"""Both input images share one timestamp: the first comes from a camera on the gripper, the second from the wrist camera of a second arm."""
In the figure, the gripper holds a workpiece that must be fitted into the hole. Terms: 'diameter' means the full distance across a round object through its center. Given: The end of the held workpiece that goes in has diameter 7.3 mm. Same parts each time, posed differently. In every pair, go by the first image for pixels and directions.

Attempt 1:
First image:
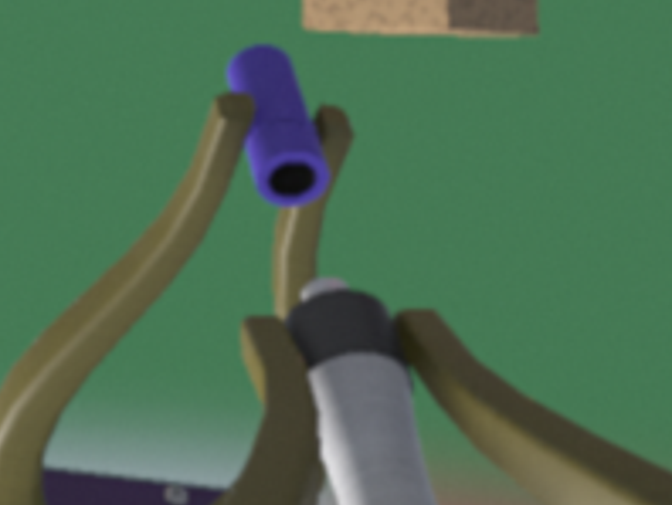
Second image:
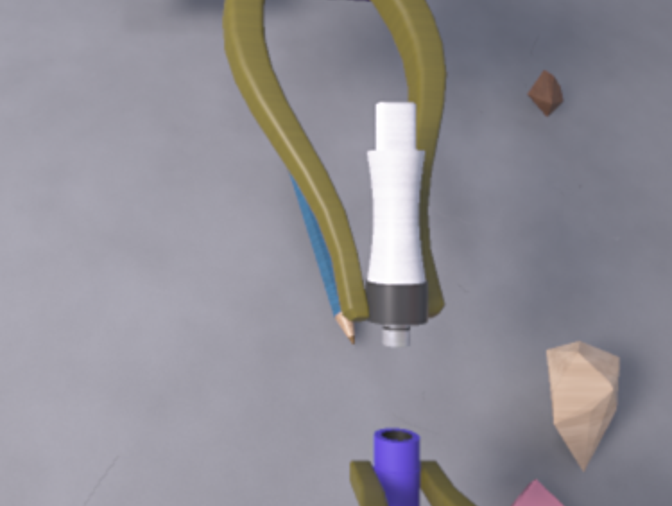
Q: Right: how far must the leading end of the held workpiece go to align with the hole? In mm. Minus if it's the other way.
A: 0.0

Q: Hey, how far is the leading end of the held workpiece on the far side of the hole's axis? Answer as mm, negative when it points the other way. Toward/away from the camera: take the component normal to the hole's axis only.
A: 0.0

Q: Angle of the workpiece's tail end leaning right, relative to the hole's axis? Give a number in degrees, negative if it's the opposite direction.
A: 0

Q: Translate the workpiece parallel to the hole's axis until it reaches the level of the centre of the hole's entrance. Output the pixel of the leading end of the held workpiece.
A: (292, 179)

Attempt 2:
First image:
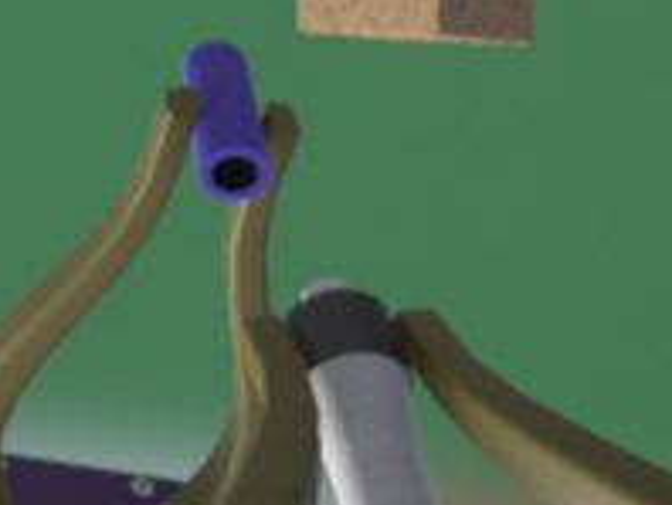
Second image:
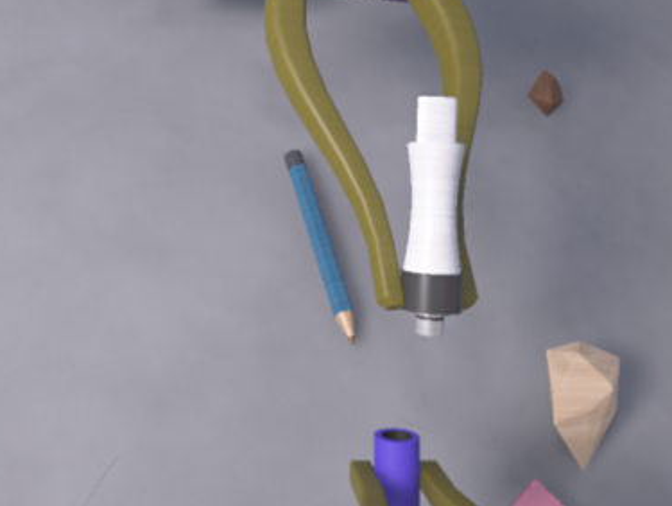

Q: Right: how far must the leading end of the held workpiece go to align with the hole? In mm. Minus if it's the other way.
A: -9.9

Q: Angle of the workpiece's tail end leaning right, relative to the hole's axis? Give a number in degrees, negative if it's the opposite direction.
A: 2

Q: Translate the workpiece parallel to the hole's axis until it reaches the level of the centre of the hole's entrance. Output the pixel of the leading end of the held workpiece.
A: (296, 170)

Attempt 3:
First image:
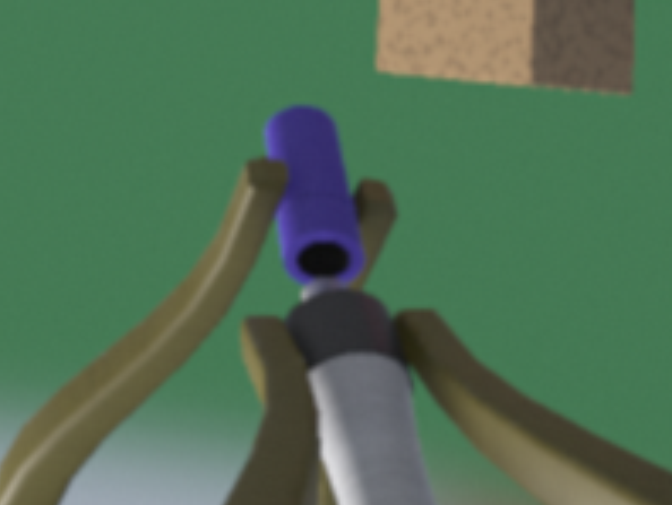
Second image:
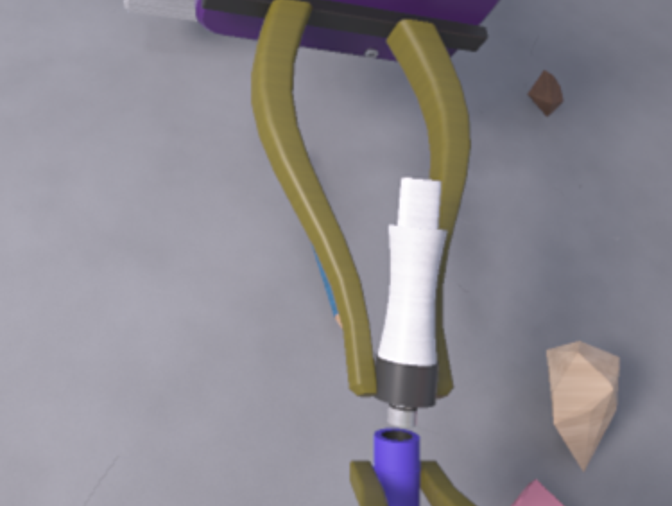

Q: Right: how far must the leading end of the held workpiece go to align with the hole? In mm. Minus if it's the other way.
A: 0.5

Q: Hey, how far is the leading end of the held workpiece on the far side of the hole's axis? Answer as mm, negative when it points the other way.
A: 2.7

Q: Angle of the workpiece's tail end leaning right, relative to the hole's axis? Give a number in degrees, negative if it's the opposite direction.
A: 5

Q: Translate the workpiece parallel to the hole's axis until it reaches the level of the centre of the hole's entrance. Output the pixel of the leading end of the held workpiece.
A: (322, 273)

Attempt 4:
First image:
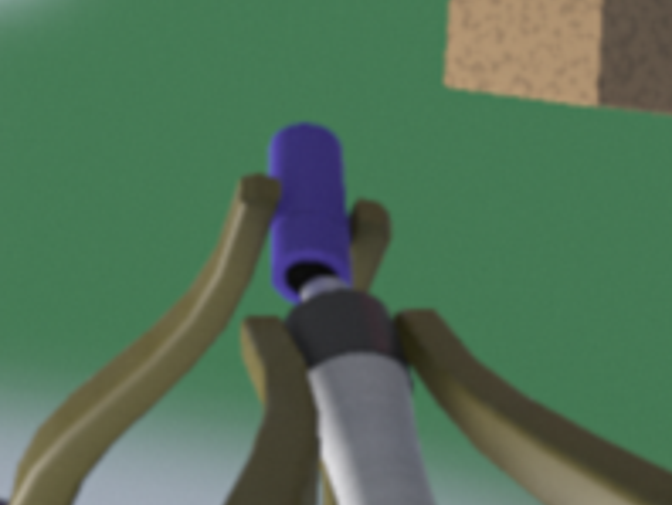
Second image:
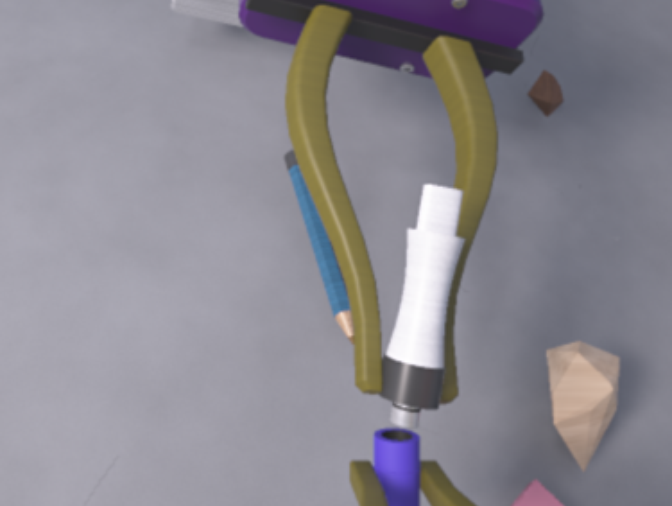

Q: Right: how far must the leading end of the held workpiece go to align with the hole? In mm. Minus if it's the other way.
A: -2.0

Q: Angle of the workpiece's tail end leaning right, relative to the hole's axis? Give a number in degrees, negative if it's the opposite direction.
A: 11

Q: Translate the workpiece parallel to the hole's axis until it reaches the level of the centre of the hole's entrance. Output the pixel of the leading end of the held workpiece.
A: (325, 279)

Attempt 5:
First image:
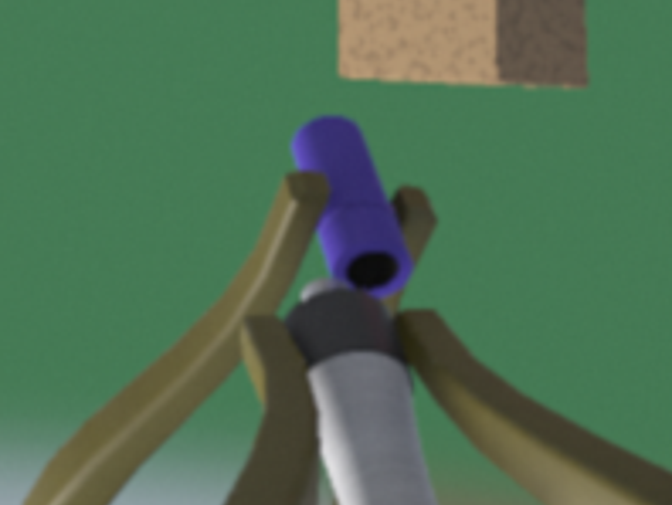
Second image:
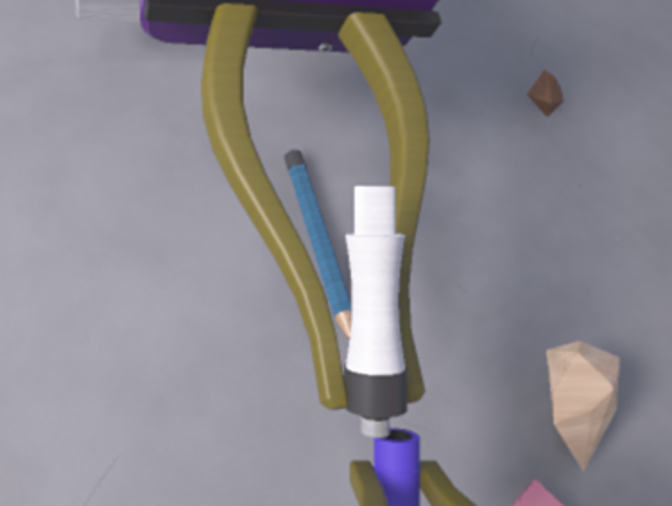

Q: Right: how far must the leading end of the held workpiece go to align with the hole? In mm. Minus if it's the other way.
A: 7.5

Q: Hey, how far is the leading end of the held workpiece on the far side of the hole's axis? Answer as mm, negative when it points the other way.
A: 0.1

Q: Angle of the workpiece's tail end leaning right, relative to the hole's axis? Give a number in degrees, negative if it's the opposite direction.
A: 0

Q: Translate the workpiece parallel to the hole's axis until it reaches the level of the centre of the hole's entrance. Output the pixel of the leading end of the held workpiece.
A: (322, 283)
